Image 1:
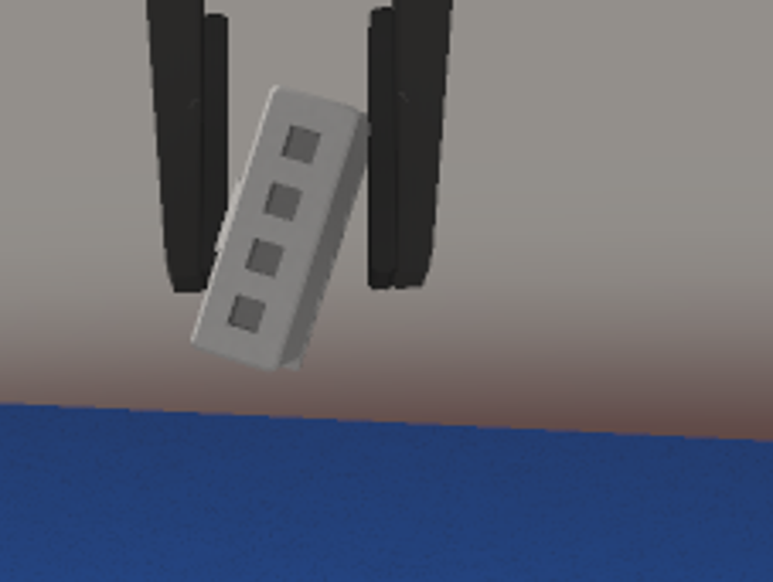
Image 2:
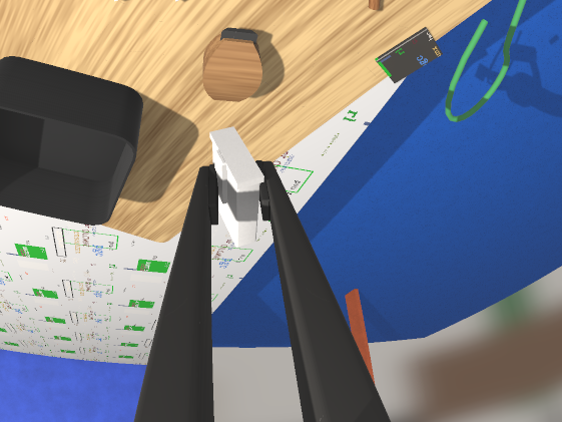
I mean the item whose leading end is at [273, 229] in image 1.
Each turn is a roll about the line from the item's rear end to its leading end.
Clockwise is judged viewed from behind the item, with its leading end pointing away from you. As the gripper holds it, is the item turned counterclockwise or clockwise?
Counterclockwise
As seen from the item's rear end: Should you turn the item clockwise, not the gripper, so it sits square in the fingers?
Yes
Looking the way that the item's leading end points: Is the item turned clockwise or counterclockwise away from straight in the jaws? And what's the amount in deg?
18° counterclockwise
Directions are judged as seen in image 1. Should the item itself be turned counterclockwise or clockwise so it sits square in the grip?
Counterclockwise
